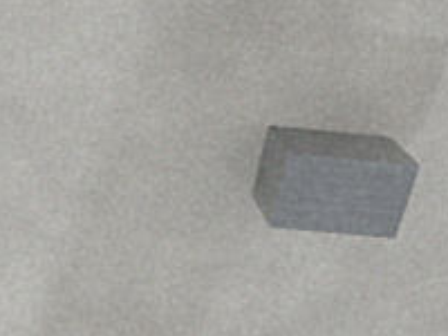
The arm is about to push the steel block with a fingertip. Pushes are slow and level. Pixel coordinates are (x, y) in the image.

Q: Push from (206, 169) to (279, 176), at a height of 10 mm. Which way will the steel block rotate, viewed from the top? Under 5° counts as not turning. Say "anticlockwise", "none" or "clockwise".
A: none
